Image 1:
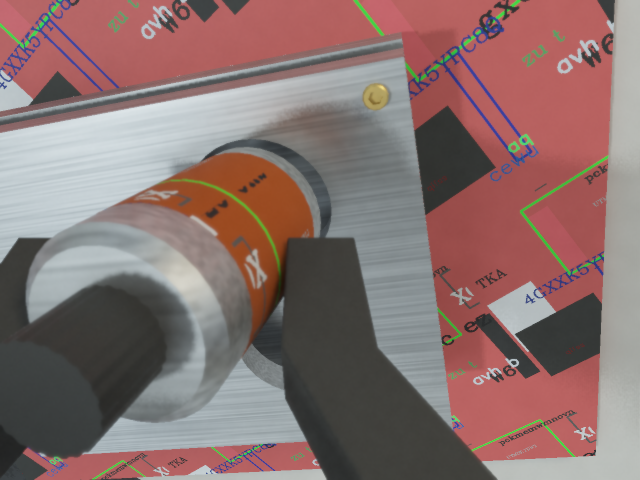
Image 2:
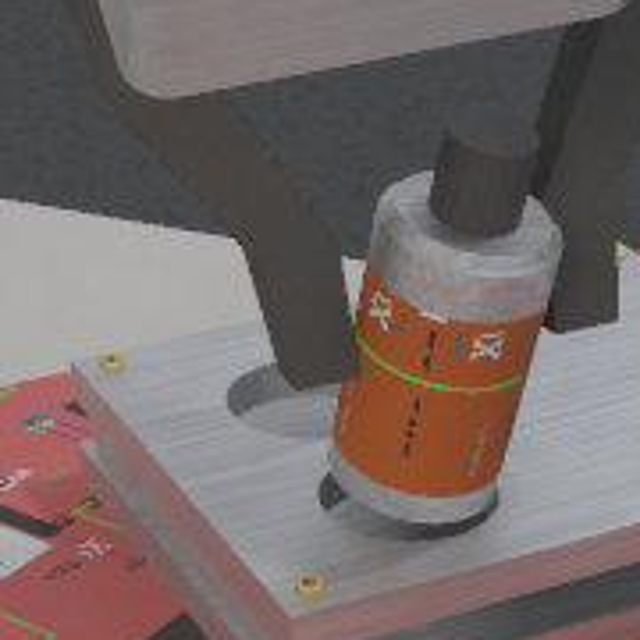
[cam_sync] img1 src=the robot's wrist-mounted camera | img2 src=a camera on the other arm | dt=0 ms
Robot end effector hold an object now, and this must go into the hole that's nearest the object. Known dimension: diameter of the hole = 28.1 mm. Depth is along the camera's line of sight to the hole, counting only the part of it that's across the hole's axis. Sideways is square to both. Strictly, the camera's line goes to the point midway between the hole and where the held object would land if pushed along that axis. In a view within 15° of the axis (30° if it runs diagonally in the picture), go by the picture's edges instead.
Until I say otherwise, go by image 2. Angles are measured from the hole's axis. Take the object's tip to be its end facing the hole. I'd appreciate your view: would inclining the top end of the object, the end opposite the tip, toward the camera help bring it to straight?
No
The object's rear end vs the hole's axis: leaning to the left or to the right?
Right
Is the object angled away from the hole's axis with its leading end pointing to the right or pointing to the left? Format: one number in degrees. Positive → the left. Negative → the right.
10
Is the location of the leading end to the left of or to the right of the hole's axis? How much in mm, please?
Right, 0.1 mm
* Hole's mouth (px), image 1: (258, 208)
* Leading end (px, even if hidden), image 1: (255, 214)
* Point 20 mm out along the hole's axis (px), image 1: (233, 264)
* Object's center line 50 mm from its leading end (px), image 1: (93, 355)
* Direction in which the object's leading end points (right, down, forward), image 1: [0.24, -0.34, 0.91]
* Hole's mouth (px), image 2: (408, 493)
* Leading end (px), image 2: (409, 479)
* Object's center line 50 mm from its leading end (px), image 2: (480, 186)
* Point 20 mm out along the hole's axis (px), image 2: (411, 375)
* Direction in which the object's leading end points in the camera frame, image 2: [-0.20, 0.69, 0.70]
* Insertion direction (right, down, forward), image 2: [-0.03, 0.78, 0.63]
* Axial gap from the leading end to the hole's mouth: 2.5 mm
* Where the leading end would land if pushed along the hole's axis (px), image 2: (409, 493)
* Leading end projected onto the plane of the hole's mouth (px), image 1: (258, 208)
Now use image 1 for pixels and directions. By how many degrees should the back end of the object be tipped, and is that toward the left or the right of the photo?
11°, toward the right.
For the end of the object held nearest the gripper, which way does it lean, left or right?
left
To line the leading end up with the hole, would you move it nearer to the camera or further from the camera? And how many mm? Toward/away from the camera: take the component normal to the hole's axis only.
0.0 mm
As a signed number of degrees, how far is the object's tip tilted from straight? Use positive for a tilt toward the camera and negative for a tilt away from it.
-5°
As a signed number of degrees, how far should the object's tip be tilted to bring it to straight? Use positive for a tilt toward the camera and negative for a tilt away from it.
+5°
